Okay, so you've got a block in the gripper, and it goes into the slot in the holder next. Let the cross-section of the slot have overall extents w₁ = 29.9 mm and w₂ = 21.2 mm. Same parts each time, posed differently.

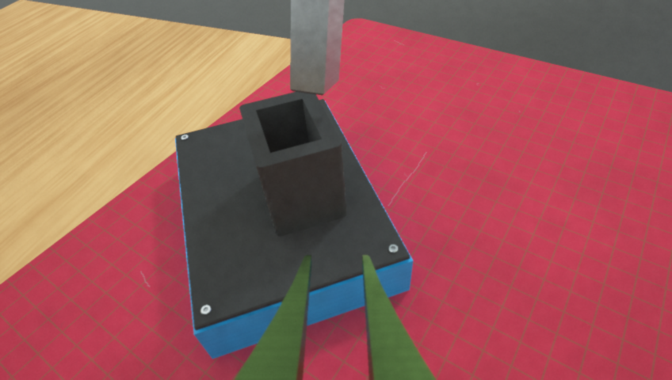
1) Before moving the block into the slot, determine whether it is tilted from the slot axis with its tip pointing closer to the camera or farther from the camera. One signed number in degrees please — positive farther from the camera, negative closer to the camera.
-18
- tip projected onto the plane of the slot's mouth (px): [319, 118]
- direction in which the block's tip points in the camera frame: [-0.07, 0.88, 0.47]

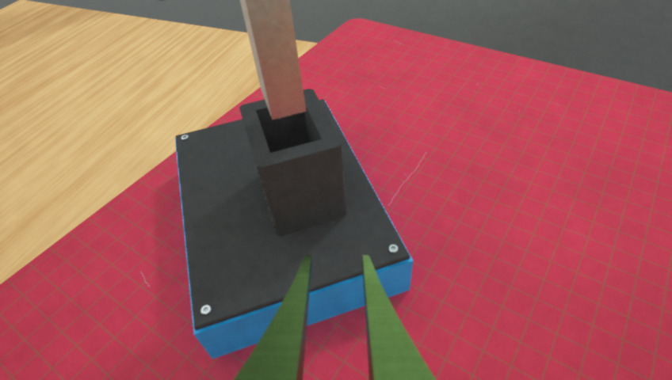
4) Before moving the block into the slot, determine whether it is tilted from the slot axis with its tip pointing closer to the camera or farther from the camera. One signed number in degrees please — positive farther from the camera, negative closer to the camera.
0
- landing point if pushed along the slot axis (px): [287, 124]
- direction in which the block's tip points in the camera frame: [0.06, 0.68, 0.73]

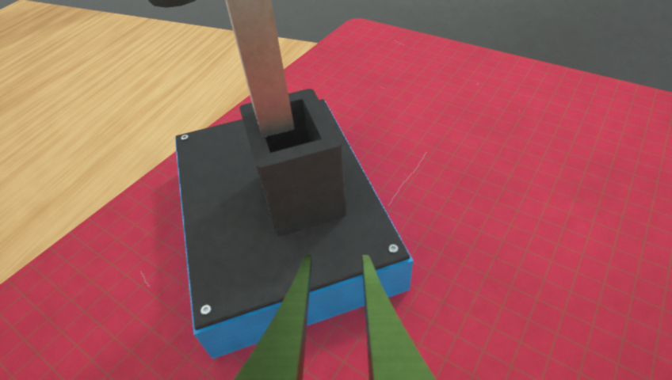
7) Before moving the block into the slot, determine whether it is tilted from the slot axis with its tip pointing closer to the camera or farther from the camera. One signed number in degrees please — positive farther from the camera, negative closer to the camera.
0
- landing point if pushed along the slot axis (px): [273, 121]
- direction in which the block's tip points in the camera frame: [0.06, 0.68, 0.73]

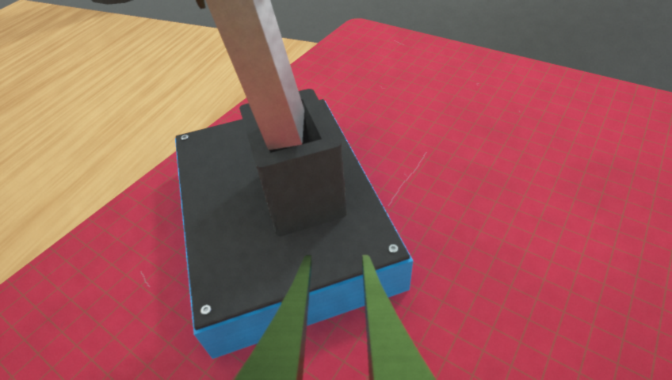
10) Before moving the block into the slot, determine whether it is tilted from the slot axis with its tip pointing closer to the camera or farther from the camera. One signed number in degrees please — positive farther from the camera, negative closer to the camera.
-2
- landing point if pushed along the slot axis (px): [288, 134]
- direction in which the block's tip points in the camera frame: [0.19, 0.68, 0.70]

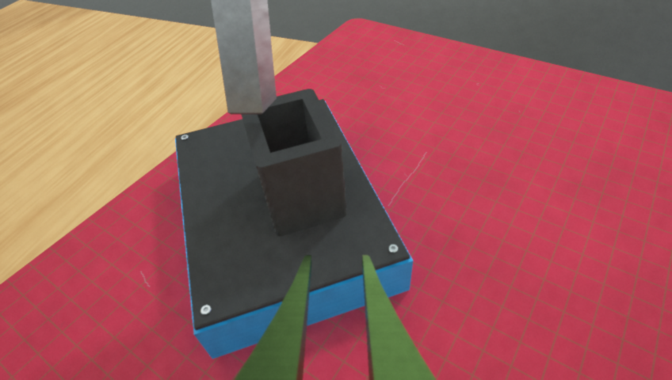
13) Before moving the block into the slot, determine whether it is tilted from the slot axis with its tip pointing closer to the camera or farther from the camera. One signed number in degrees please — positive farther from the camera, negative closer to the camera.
-20
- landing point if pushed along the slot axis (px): [259, 129]
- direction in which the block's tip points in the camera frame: [0.03, 0.90, 0.43]

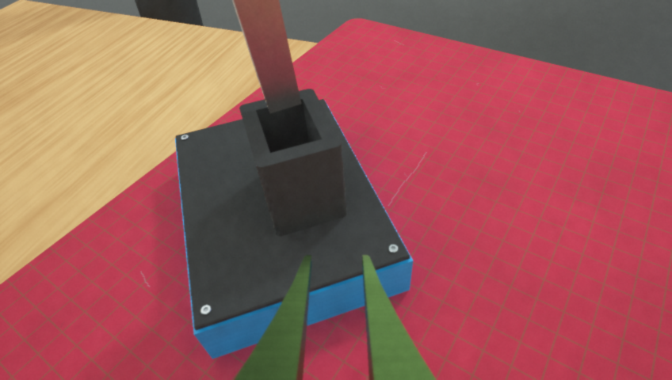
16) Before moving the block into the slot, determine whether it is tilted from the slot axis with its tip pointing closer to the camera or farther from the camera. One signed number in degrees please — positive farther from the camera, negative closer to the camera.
11
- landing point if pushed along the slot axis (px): [282, 109]
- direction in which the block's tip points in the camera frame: [0.07, 0.52, 0.85]

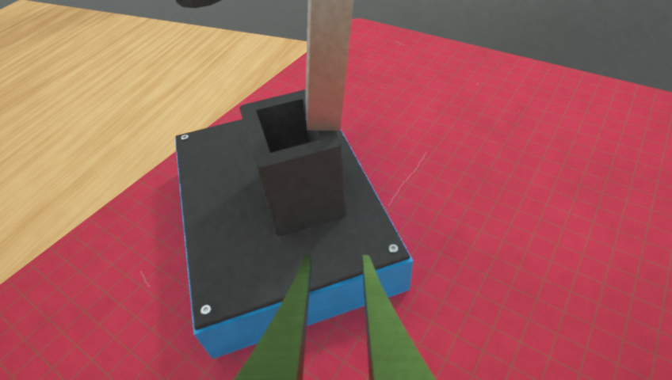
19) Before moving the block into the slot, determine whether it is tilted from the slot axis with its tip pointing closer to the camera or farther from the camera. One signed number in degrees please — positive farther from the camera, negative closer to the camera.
-2
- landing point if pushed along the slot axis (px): [322, 118]
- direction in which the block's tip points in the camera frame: [-0.08, 0.72, 0.69]

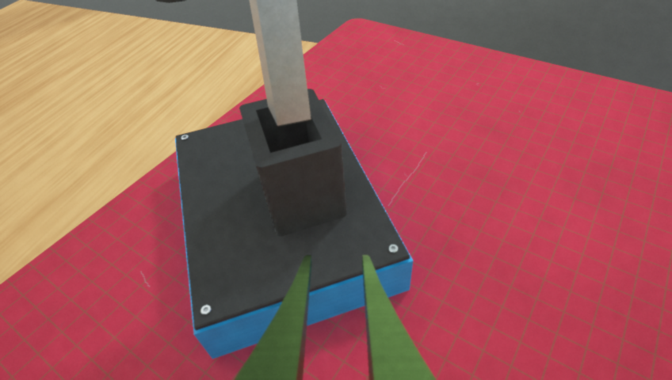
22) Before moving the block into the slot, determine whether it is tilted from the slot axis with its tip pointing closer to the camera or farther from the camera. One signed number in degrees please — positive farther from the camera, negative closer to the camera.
-14
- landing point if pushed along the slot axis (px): [290, 123]
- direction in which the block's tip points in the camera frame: [0.07, 0.84, 0.53]
